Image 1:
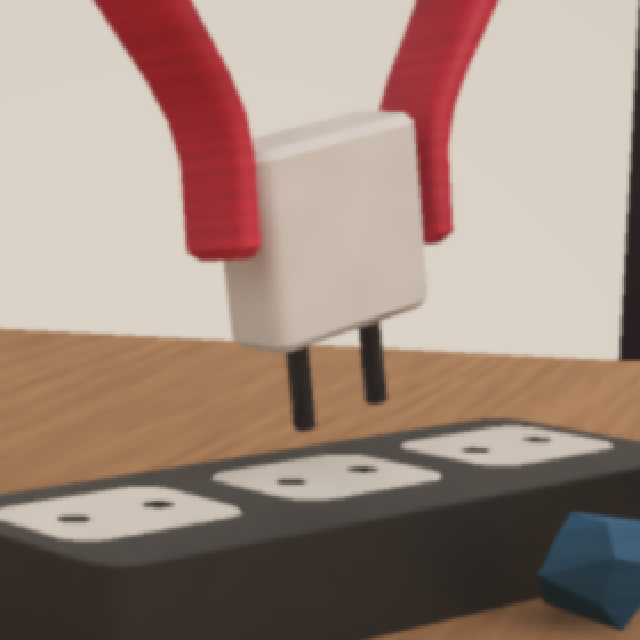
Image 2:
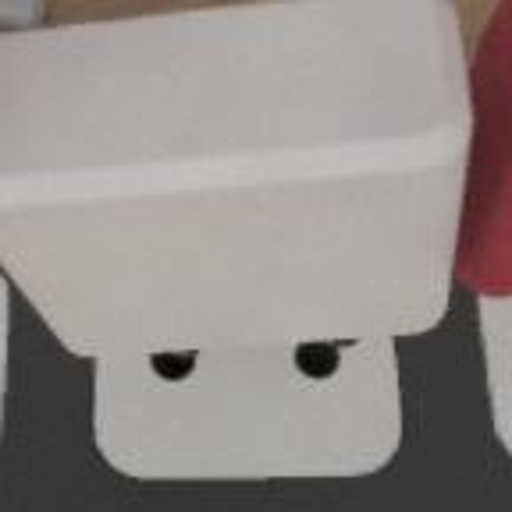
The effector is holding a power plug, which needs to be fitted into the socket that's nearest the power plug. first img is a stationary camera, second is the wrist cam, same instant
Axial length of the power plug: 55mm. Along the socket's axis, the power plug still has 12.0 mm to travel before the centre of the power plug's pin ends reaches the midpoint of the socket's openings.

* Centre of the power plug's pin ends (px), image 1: (341, 415)
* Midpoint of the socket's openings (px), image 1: (327, 475)
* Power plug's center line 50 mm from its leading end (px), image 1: (315, 157)
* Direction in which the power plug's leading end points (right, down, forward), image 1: [0.12, 0.93, 0.36]
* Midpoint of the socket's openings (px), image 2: (245, 358)
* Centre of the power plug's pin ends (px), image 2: (264, 338)
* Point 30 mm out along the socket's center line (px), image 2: (260, 260)
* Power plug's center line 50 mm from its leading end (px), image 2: (201, 119)
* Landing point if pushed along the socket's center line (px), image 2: (257, 371)
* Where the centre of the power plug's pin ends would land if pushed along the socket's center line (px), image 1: (339, 476)
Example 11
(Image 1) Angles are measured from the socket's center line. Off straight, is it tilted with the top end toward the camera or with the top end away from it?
Top toward
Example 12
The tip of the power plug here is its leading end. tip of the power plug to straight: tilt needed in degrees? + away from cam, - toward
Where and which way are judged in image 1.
-7°
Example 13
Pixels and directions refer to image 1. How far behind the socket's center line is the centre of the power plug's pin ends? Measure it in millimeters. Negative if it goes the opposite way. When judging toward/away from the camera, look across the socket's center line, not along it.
-0.2
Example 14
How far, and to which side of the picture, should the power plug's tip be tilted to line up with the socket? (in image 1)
7° to the left
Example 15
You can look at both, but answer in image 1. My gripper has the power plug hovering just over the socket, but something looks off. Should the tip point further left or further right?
Further left.
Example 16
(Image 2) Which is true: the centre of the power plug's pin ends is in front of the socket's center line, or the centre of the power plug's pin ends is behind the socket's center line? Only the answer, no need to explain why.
In front
